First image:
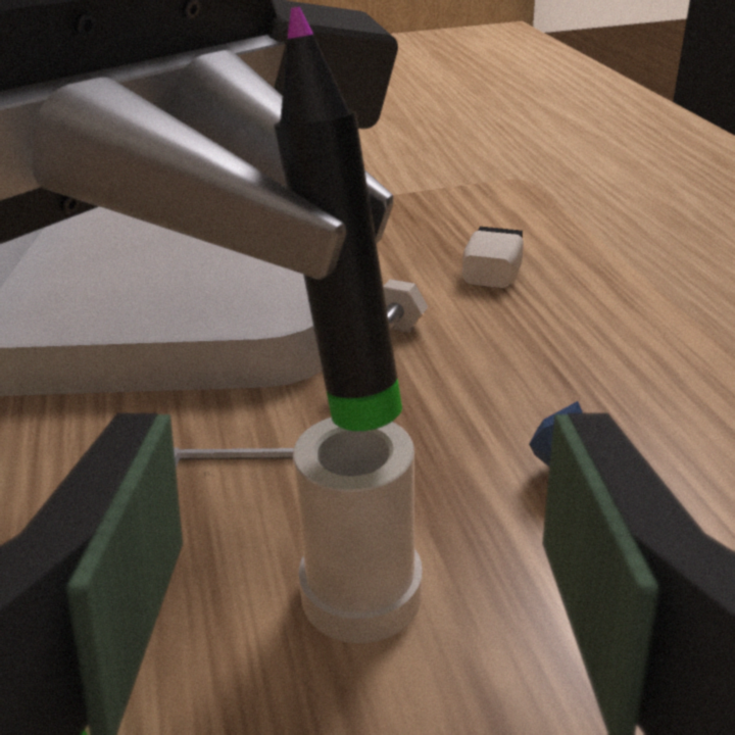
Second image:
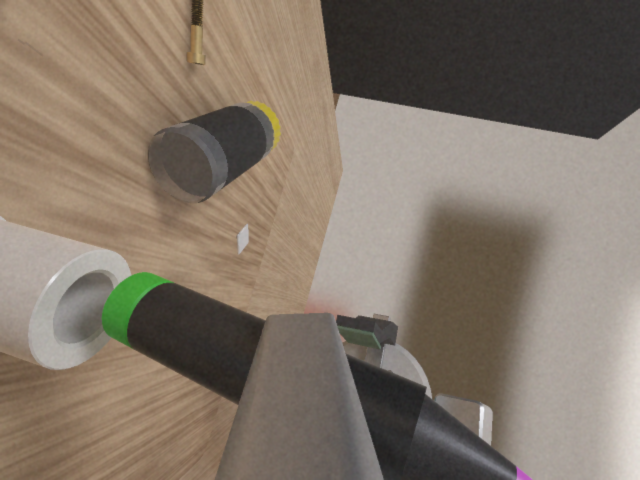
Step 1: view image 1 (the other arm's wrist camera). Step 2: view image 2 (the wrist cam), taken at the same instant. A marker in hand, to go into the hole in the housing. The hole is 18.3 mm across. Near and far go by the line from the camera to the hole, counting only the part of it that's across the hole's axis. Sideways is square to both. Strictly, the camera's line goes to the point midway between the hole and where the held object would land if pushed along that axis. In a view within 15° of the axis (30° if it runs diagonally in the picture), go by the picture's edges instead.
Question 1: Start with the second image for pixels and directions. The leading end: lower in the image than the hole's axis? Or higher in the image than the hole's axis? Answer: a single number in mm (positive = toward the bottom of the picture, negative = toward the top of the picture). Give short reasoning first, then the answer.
Leading end at (132, 304), hole at (89, 308)
Gap along the axis ≈ 10.3 mm
Pushed straight in, it lands at (97, 293)
Its miss has a component of 16.8 px toward the top of the picture
Scale that way ≈ 4.25 px/mm
Offset = 16.8 / 4.25 = 4.0 mm
=> -4.0
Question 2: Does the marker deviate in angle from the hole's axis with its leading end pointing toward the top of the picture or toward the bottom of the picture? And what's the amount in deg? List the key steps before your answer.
Leading end at (132, 304)
50 mm back along its center line: (308, 386)
If it were straight, that would be at (323, 362)
The difference has a component of 27.2 px toward the bottom of the picture
At about 4.98 px/mm, that's 27.2 / 4.98 = 5.5 mm
Its tail end leans asin(5.5 / 50) = 6° that way, so its leading end points toward the top of the picture
=> 6° up
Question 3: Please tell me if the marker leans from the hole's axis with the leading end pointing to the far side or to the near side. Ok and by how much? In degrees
11° to the far side
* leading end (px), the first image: (367, 415)
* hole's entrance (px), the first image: (353, 449)
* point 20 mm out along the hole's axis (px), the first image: (349, 384)
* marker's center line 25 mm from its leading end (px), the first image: (350, 321)
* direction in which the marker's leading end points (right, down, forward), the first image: [0.16, 0.90, 0.40]
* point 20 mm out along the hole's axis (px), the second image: (160, 330)
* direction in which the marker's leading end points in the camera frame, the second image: [-0.89, -0.26, 0.36]
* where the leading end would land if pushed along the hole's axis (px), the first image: (368, 448)
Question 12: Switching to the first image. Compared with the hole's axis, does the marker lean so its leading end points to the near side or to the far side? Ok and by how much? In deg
10° to the near side
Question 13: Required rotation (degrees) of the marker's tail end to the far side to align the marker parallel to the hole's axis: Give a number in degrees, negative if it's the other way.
-10
